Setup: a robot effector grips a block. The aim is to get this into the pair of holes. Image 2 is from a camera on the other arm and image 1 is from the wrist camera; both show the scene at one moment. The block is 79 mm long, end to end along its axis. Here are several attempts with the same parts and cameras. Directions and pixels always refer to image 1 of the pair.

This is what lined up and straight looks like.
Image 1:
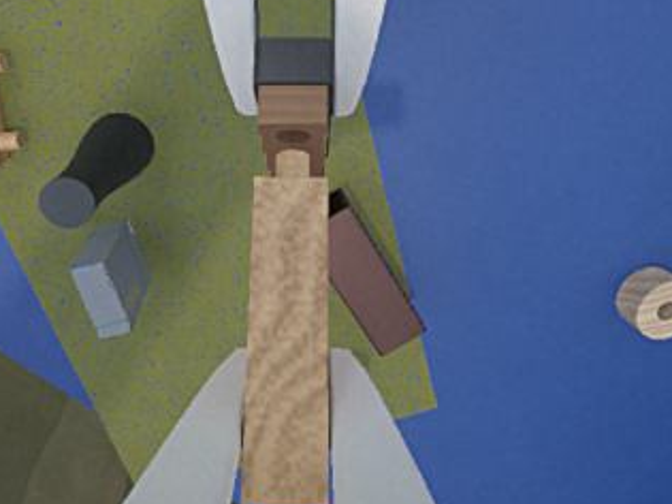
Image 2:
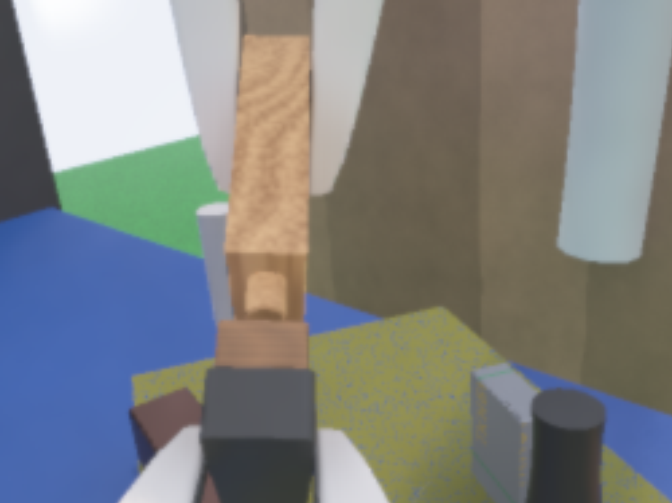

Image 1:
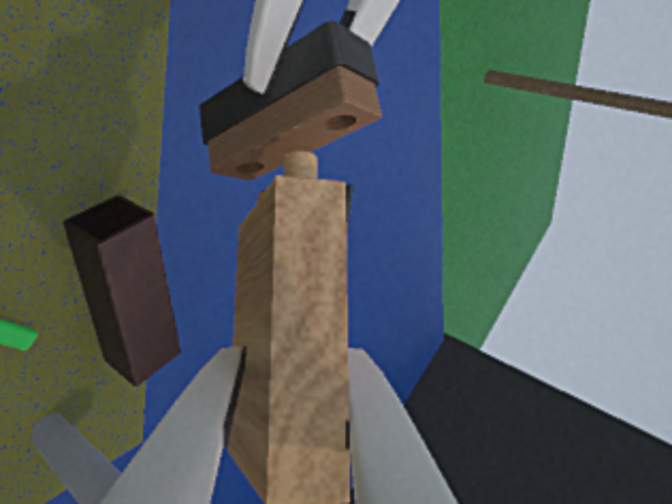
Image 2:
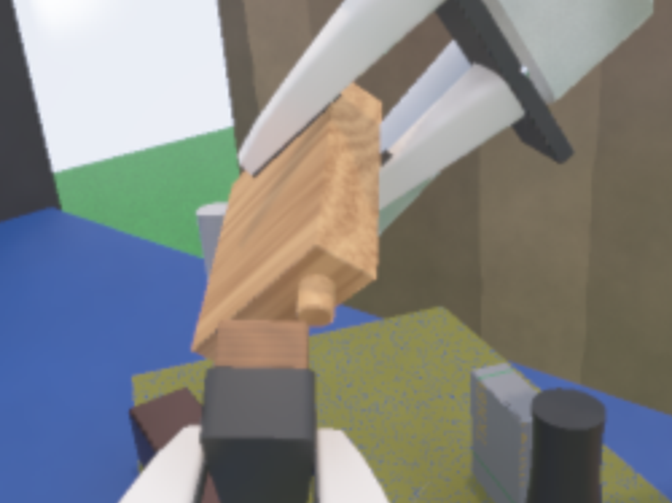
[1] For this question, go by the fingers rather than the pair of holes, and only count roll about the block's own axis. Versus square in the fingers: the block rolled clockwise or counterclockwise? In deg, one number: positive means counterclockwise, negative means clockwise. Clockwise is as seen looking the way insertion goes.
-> -16
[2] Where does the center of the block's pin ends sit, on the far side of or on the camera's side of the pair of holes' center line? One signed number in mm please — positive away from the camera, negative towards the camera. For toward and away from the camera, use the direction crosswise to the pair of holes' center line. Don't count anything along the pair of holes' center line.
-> 2
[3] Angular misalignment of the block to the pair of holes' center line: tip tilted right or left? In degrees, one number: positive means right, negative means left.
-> 10
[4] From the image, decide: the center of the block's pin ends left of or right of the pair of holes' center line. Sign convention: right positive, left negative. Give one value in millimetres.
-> -4
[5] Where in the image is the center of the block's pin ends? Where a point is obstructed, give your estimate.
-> [284, 176]
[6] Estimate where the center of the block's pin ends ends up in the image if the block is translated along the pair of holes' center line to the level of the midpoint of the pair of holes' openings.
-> [280, 151]

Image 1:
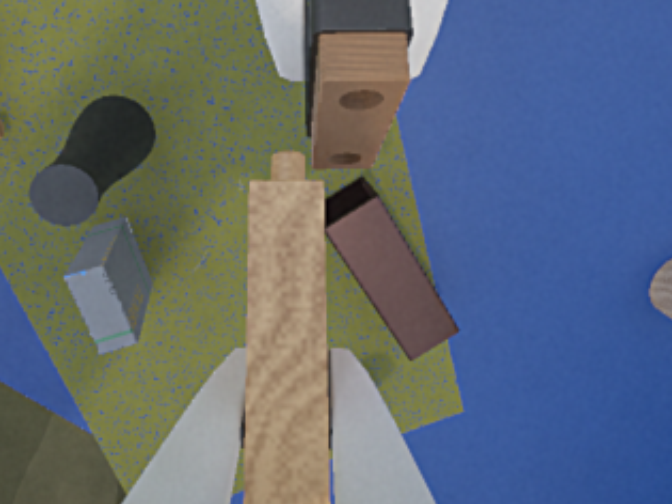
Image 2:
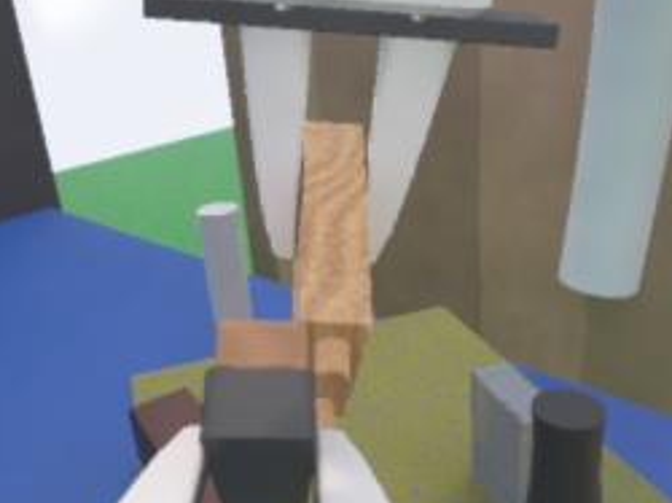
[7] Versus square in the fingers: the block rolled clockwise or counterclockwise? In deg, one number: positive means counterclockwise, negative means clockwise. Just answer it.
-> 0
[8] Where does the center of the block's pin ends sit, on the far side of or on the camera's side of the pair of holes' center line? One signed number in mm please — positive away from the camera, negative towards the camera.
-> 25
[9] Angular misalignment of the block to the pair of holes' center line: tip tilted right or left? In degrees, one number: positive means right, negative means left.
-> 1
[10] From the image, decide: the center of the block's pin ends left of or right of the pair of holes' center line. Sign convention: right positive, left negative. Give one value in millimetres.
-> -17
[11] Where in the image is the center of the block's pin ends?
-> [291, 174]
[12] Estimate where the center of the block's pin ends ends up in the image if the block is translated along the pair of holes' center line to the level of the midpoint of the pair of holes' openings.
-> [290, 169]

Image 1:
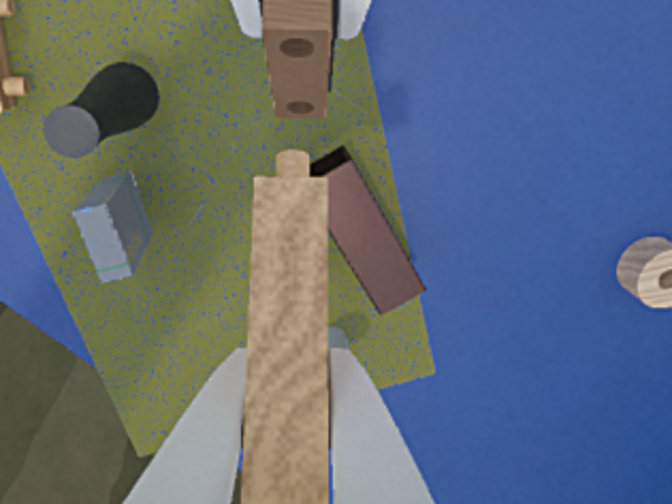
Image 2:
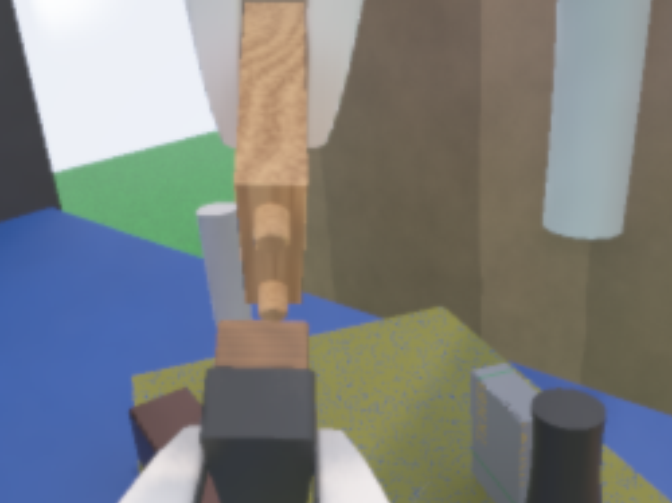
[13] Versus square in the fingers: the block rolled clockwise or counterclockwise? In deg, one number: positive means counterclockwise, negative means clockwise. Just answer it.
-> 0
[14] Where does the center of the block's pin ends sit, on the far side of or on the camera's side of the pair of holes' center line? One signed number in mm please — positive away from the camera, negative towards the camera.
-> 6
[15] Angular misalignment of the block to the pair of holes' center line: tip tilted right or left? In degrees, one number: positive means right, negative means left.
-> -1
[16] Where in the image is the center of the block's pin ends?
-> [295, 176]
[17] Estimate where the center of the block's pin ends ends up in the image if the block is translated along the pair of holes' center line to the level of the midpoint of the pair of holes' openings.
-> [298, 91]

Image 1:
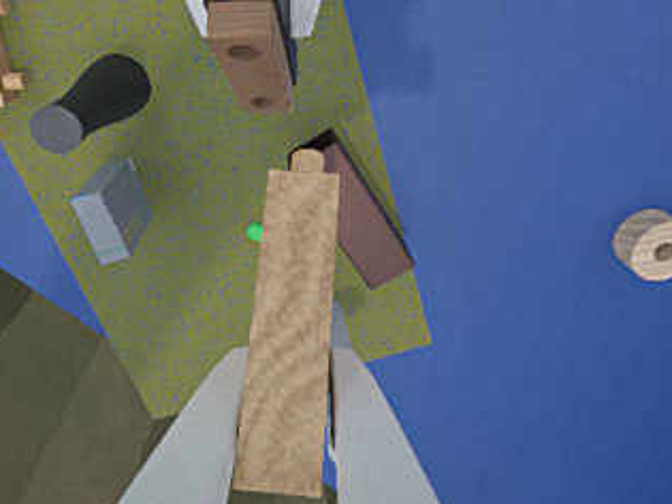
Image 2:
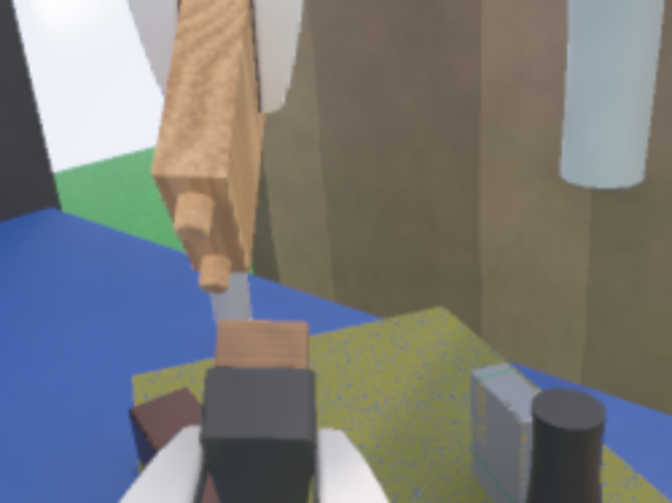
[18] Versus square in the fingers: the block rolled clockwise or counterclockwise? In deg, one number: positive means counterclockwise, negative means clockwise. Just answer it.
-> 1
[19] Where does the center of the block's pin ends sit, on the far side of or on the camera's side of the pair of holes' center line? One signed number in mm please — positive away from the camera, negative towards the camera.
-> 1
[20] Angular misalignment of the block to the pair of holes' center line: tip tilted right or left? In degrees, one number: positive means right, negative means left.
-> 4
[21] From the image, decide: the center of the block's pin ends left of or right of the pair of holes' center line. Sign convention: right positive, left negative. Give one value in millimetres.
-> 18
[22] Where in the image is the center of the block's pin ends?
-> [309, 181]
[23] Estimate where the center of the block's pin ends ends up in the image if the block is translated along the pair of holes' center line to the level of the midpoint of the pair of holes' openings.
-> [312, 84]
